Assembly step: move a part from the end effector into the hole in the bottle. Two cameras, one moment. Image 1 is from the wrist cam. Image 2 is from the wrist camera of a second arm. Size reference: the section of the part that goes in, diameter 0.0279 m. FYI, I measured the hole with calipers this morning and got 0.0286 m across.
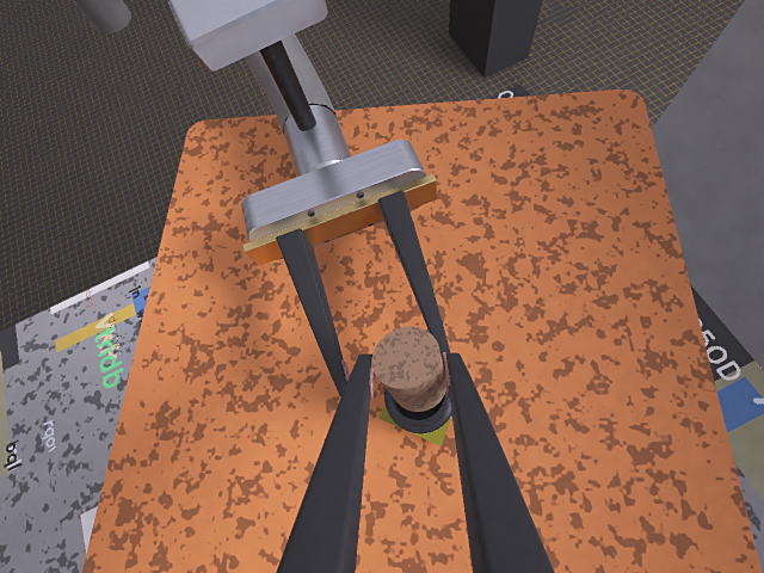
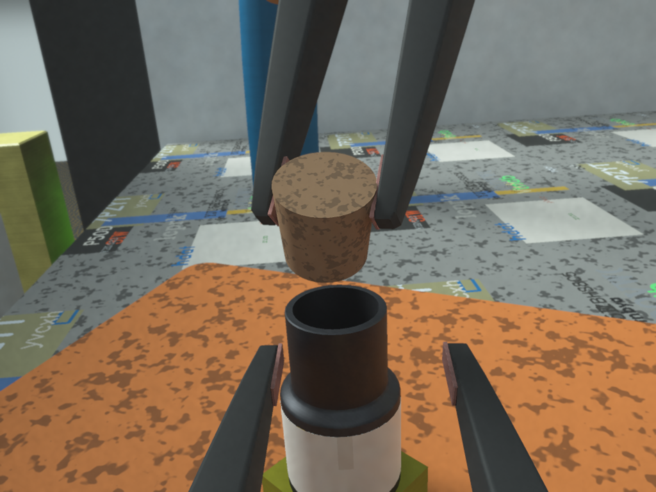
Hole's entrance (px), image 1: (417, 391)
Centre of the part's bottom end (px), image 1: (419, 384)
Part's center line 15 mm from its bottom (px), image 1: (411, 369)
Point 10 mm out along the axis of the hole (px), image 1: (416, 389)
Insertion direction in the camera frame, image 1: [0.12, 0.34, 0.93]
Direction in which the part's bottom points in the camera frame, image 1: [0.28, 0.62, 0.73]
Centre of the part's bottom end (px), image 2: (326, 251)
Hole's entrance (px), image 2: (335, 306)
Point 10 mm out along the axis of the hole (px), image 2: (334, 279)
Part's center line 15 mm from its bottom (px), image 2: (325, 216)
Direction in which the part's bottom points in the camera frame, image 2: [0.02, 0.71, 0.71]
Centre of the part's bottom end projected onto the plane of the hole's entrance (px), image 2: (329, 307)
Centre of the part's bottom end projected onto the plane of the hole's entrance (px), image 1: (420, 388)
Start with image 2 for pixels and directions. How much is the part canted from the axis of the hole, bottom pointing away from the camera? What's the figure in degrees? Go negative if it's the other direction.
+22
